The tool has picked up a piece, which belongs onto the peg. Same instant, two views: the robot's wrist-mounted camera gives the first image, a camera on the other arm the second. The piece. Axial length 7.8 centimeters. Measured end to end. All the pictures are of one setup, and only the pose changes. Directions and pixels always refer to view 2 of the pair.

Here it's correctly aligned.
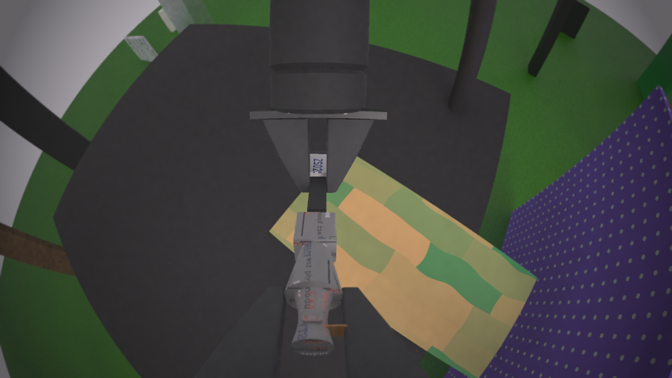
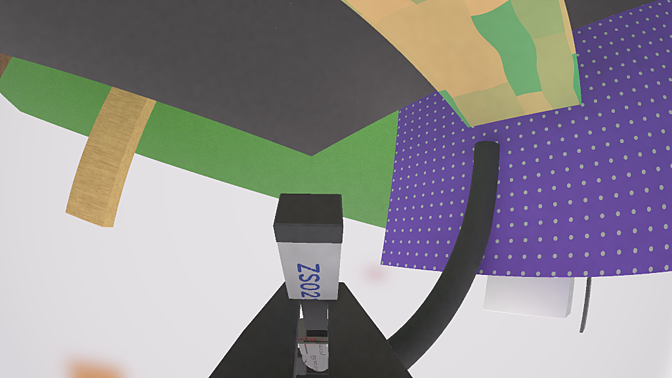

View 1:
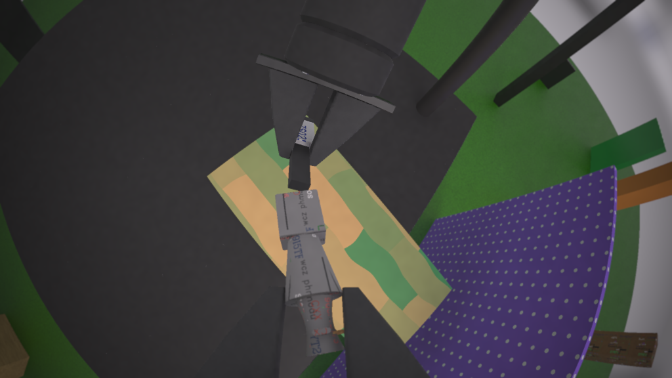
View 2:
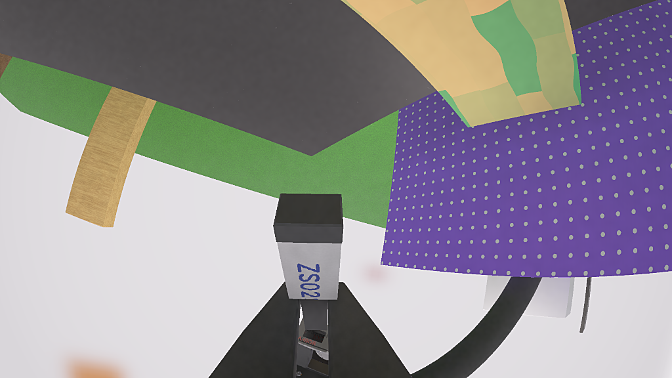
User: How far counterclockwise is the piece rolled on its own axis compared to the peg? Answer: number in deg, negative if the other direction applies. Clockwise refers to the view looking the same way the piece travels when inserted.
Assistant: +22

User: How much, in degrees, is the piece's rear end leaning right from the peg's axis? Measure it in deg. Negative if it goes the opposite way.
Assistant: +12

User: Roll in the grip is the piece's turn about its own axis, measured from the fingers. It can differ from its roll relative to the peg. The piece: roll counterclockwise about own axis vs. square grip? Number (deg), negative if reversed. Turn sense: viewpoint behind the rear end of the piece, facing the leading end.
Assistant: -2
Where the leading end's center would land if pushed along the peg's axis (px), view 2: (313, 325)
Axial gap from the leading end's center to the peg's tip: 13.8 mm

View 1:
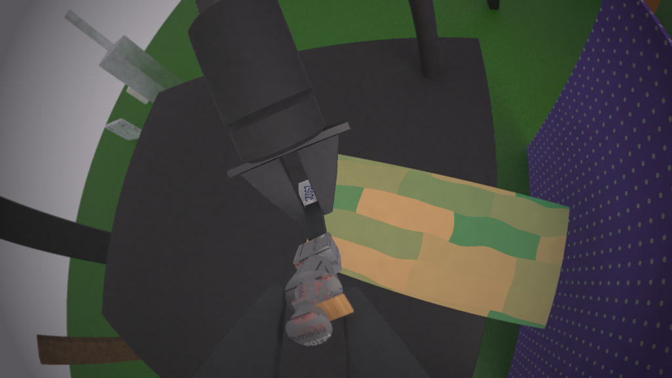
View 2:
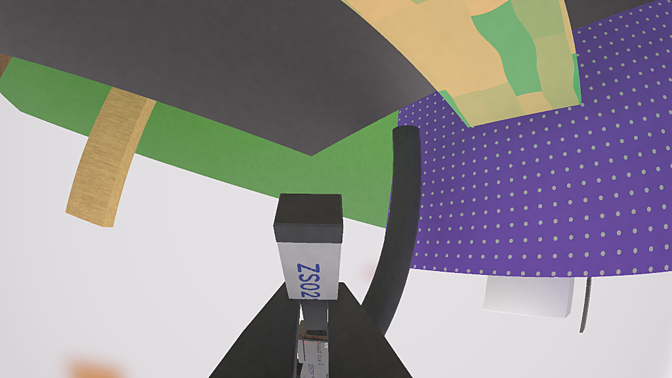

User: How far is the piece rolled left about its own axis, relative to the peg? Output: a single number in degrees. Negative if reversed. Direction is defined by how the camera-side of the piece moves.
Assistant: +6

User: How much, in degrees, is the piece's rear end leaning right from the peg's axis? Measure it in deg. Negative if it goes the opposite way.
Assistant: -2

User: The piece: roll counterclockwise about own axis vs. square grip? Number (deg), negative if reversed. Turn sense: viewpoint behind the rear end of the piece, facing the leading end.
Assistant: +27
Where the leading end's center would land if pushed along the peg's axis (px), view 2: (316, 324)
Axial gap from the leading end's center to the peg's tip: 9.9 mm
